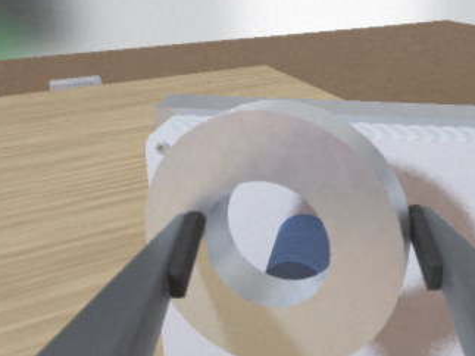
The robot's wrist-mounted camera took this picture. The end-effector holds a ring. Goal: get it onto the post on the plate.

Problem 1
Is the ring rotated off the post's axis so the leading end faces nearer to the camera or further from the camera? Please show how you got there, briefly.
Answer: Leading end at [284, 223]
10 mm back along its center line: [266, 244]
If it were straight, that would be at [275, 249]
The difference has a component of 2.1 px nearer to the camera
At about 4.56 px/mm, that's 2.1 / 4.56 = 0.5 mm
Its tail end leans asin(0.5 / 10) = 3° that way, so its leading end points further from the camera
Answer: Further

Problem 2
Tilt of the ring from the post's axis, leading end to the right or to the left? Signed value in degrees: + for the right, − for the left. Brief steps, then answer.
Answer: Leading end at [284, 223]
10 mm back along its center line: [266, 244]
If it were straight, that would be at [275, 249]
The difference has a component of 10.2 px to the left
At about 5.26 px/mm, that's 10.2 / 5.26 = 1.9 mm
Its tail end leans asin(1.9 / 10) = 11° that way, so its leading end points to the right
Answer: +11

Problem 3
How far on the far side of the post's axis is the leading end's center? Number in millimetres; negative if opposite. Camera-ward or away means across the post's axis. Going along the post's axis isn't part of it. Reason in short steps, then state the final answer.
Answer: Leading end at [284, 223], post at [292, 289]
Gap along the axis ≈ 18.9 mm
Pushed straight on, it lands at [296, 184]
Its miss has a component of 102.1 px nearer to the camera
Scale that way ≈ 3.52 px/mm
Offset = 102.1 / 3.52 = 29.0 mm
Answer: -29.0

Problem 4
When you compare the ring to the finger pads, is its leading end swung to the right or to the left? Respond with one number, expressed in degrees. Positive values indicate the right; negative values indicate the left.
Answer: +18

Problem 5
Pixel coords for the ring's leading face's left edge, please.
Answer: [174, 181]

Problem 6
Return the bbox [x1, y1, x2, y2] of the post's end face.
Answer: [261, 261, 324, 316]

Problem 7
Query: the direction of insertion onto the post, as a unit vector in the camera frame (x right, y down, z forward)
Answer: [0.11, -0.30, 0.95]

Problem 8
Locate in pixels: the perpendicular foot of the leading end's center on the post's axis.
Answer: [280, 341]
